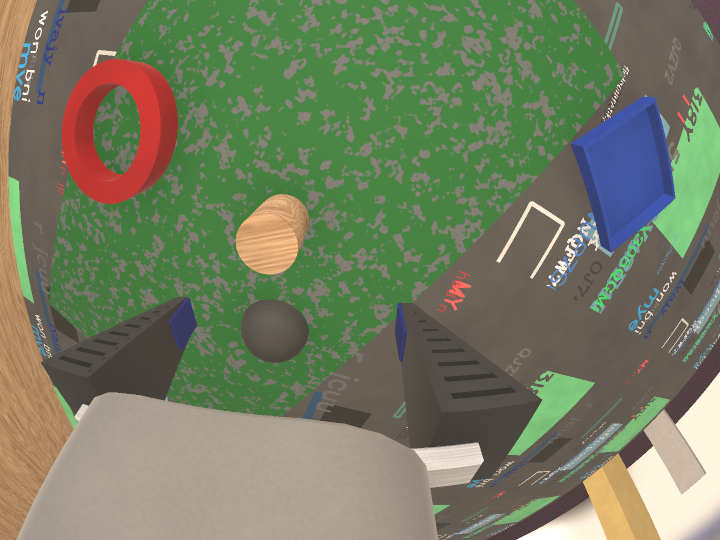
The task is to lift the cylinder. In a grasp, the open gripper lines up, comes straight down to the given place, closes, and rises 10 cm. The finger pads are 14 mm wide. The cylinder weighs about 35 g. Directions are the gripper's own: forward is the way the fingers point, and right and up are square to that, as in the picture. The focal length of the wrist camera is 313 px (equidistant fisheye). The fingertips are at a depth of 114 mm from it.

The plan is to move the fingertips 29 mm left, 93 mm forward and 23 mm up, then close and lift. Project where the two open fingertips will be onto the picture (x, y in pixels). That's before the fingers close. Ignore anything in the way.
(211, 199) and (333, 196)

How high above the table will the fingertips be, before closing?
30 mm

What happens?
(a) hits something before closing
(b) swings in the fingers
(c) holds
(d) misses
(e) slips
e

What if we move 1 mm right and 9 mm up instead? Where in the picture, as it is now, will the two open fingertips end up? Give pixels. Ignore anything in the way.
(190, 291) and (401, 296)

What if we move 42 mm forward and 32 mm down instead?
(238, 317) and (382, 321)

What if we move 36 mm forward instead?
(223, 271) and (387, 273)

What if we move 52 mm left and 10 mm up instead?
(97, 285) and (253, 292)

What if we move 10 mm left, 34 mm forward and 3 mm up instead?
(203, 266) and (366, 268)

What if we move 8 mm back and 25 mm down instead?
(201, 370) and (392, 380)

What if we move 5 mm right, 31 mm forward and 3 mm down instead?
(230, 281) and (397, 284)
